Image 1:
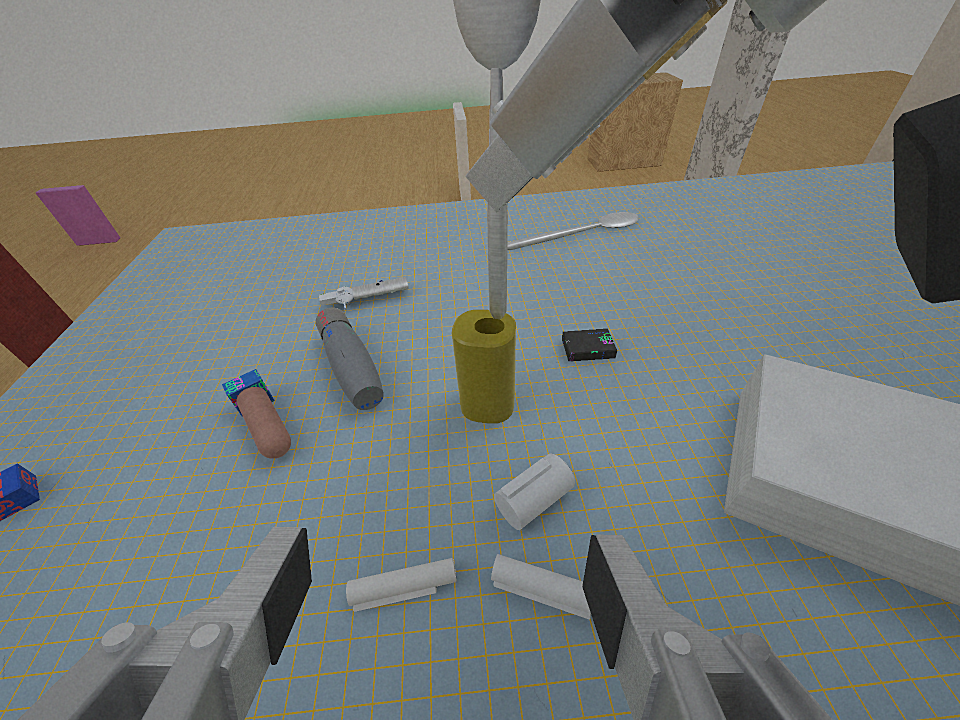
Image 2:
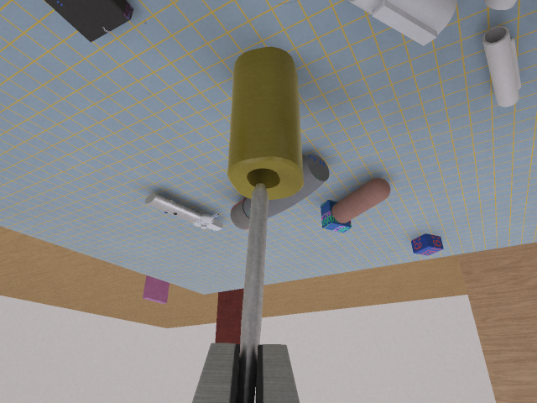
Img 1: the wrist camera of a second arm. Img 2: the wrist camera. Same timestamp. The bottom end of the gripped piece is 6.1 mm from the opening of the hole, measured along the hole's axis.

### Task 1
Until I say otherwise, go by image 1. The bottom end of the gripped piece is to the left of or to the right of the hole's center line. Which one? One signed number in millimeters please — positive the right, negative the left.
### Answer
4.3
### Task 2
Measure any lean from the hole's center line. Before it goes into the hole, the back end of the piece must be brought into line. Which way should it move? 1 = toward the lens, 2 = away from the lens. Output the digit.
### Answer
1
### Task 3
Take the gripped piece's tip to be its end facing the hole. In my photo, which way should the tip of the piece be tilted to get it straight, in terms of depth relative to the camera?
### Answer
Away from the camera
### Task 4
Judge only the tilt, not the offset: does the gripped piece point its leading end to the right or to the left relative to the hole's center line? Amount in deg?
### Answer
Left, 0.7°
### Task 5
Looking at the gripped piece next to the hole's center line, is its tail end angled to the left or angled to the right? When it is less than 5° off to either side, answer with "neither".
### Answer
neither
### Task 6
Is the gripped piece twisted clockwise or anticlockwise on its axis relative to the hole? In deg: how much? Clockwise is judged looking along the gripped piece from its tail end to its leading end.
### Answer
Clockwise, 5.6°
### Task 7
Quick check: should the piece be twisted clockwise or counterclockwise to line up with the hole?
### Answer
counterclockwise
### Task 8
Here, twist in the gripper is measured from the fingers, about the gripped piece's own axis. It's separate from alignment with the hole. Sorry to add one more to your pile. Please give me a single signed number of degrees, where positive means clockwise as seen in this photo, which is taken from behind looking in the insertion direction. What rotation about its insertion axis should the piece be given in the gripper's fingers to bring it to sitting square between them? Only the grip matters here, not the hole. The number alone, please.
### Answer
11.2
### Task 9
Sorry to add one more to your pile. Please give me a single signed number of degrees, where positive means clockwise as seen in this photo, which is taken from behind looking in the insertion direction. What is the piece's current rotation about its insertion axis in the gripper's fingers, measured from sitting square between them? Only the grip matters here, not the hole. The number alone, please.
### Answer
-11.2
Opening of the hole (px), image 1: [489, 325]
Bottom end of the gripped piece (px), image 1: [497, 317]
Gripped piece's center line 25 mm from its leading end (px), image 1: [497, 271]
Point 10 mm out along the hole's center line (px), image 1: [488, 309]
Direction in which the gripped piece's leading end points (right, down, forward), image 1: [0.04, 0.75, 0.66]
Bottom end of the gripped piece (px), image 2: [261, 186]
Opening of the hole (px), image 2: [263, 178]
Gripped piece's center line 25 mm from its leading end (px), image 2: [256, 248]
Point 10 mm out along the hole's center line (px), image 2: [263, 201]
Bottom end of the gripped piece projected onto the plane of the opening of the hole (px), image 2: [261, 173]
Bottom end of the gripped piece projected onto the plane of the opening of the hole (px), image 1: [498, 326]
